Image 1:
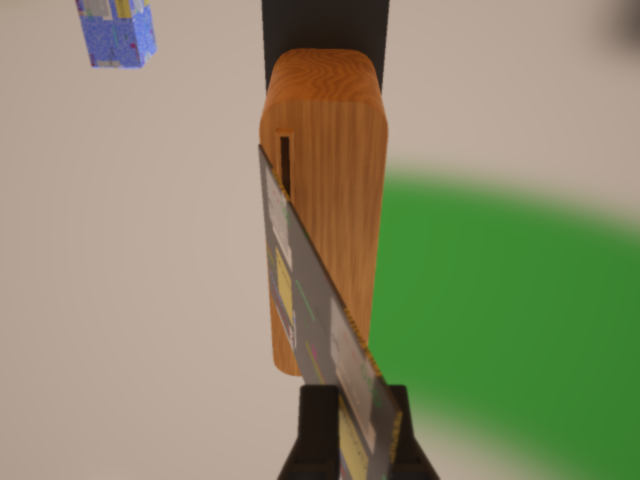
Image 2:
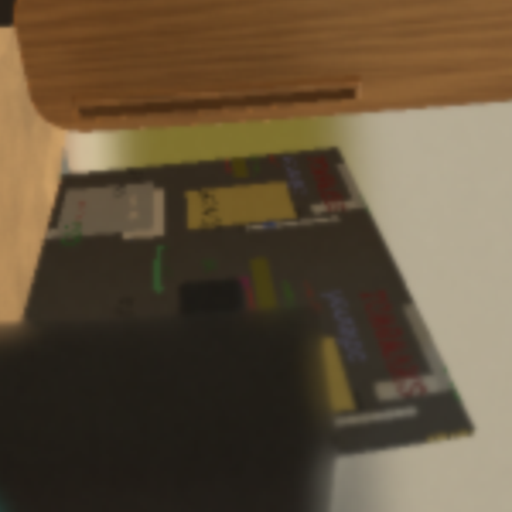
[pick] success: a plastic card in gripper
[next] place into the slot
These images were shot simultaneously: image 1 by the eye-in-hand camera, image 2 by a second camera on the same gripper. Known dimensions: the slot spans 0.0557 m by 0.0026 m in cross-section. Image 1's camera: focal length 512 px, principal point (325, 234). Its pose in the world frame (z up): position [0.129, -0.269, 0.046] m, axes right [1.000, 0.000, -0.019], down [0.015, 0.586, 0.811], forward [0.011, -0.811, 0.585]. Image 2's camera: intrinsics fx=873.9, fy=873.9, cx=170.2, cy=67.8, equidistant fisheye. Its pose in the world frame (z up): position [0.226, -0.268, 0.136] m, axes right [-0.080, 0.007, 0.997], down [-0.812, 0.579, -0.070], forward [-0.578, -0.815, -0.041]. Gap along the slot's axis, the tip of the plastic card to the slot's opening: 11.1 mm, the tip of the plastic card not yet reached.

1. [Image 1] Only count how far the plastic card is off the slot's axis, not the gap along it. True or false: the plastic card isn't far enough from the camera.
True

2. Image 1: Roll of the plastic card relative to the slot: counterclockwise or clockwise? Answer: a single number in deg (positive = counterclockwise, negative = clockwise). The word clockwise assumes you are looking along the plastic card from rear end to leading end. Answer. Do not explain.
1

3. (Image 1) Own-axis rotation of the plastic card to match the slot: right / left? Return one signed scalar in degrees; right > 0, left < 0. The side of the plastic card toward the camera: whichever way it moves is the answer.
1

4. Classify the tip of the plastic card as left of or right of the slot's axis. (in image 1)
left

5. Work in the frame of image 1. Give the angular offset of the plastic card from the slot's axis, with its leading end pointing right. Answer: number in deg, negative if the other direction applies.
-19
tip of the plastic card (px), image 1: (265, 224)
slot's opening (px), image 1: (287, 216)
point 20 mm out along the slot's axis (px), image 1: (282, 254)
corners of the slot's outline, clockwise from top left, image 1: (280, 136), (289, 136), (292, 281), (285, 281)
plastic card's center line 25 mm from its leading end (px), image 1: (288, 278)
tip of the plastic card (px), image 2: (200, 162)
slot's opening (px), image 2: (217, 103)
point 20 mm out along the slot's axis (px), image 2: (223, 170)
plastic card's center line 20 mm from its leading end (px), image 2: (204, 206)
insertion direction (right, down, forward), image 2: [-0.01, -0.58, 0.82]
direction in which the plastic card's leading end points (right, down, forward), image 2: [-0.01, -0.28, 0.96]
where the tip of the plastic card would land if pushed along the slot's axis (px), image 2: (198, 126)
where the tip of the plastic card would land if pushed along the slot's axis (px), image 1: (269, 204)

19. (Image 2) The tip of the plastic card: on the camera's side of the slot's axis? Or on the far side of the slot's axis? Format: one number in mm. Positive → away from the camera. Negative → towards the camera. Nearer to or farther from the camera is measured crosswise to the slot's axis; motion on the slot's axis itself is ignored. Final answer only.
5.6

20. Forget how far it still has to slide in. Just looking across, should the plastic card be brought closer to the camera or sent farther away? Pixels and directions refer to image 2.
closer

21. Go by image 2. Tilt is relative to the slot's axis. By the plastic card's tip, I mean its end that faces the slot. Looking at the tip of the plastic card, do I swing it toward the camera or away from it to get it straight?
Toward
